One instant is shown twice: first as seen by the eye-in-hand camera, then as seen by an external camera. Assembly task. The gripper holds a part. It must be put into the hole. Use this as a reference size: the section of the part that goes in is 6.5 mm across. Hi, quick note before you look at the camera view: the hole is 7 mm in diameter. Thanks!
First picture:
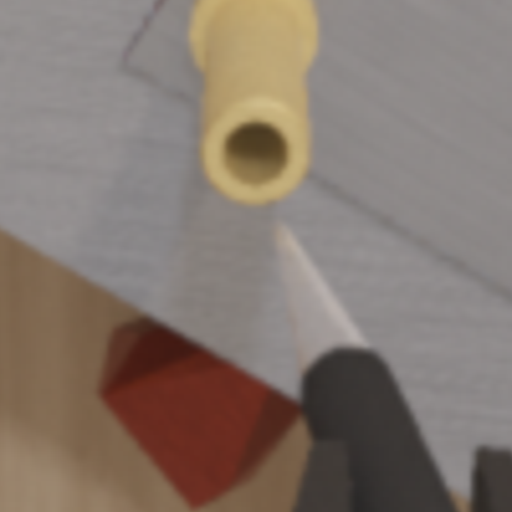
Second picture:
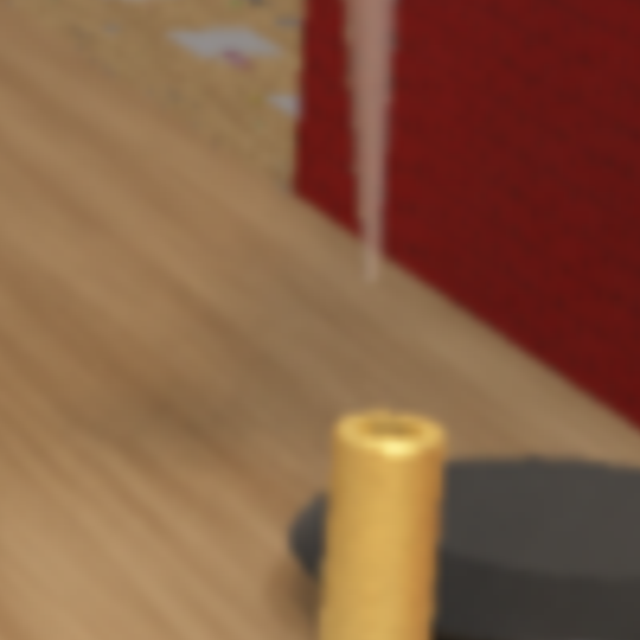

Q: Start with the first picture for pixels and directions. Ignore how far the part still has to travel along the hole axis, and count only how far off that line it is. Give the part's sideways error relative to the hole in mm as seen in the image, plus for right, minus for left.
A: +2.2 mm
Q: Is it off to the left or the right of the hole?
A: right
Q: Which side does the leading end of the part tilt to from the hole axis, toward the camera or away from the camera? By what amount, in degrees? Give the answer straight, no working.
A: away, 4°
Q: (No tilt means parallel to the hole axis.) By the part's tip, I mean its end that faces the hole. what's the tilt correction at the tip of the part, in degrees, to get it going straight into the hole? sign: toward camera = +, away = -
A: +4°
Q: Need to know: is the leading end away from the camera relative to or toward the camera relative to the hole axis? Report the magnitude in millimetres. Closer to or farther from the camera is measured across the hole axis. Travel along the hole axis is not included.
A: away, 2.4 mm
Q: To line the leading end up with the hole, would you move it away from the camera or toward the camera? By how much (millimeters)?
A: toward, 2.4 mm
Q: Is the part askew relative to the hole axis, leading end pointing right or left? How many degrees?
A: left, 6°
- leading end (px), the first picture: x=280, y=230
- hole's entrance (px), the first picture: x=255, y=153
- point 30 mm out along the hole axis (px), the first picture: x=257, y=267
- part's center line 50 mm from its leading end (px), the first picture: x=364, y=433
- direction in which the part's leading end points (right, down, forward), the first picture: [-0.15, -0.12, 0.98]
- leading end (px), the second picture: x=371, y=278
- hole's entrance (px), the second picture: x=389, y=429
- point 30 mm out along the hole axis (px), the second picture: x=411, y=137
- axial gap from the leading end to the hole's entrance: 15.1 mm
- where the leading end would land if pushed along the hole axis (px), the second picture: x=360, y=423
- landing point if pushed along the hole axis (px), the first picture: x=277, y=175
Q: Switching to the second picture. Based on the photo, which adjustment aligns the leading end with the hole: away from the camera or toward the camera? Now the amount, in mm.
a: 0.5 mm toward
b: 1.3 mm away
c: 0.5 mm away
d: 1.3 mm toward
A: d
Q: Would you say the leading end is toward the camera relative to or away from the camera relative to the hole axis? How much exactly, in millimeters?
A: away, 1.3 mm
